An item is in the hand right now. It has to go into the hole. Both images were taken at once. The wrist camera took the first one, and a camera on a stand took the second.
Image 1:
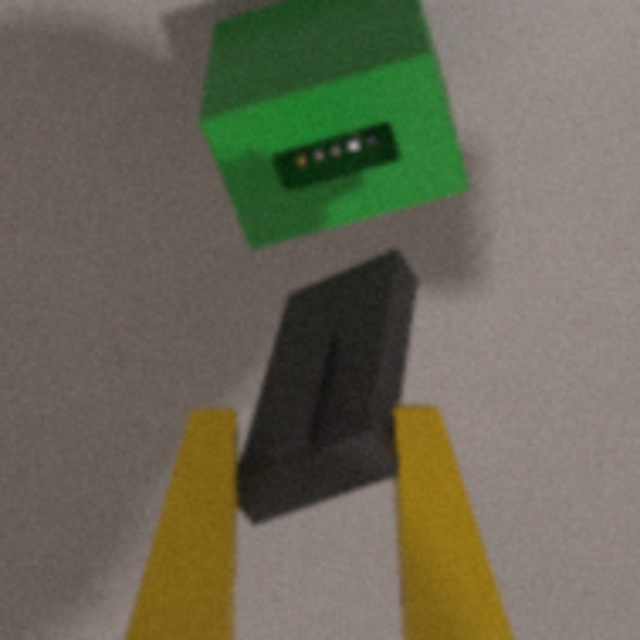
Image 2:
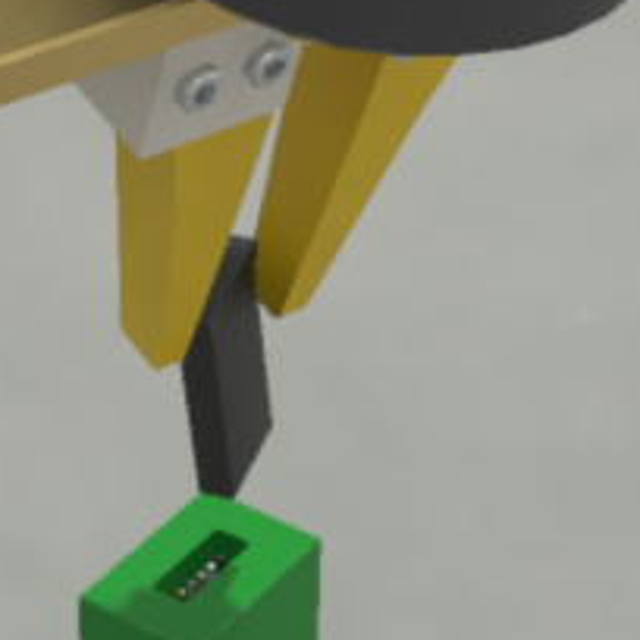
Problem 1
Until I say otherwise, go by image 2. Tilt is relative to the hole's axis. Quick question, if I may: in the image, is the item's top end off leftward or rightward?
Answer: It is off 6° leftward.
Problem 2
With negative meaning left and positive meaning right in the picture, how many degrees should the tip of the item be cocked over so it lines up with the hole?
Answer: -6°
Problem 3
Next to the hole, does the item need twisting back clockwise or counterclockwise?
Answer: clockwise
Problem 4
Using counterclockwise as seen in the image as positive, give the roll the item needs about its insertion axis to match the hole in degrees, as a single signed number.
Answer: -14
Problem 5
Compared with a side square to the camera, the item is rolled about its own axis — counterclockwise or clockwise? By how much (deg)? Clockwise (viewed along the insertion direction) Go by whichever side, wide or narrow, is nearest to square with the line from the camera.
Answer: 27° clockwise
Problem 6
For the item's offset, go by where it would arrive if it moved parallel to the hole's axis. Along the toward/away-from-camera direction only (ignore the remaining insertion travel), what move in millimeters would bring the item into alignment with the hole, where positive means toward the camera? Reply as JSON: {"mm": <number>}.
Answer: {"mm": -3.3}
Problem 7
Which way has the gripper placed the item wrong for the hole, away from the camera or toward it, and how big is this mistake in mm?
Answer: Toward the camera, 3.3 mm.
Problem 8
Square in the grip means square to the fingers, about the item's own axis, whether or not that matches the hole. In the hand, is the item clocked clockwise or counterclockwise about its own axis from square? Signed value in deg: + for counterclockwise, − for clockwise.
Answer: +31
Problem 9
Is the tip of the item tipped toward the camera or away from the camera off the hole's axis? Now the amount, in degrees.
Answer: 7° away
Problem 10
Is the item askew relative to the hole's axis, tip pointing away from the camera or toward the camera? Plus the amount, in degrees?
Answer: 7° away
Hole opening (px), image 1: (336, 157)
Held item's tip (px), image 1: (352, 286)
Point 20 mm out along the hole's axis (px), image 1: (341, 251)
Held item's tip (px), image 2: (236, 459)
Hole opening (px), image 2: (201, 564)
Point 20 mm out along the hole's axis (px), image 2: (201, 430)
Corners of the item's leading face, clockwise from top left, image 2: (238, 418), (274, 425), (234, 502), (197, 494)
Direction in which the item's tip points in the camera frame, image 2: [0.09, 0.79, 0.61]
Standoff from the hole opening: 18.3 mm
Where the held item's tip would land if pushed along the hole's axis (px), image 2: (235, 583)
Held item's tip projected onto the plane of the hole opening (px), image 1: (347, 197)
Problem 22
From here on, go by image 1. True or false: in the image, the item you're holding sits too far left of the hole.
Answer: False
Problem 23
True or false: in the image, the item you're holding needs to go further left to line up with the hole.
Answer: True
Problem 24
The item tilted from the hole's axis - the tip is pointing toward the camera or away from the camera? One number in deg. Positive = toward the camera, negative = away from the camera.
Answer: +2
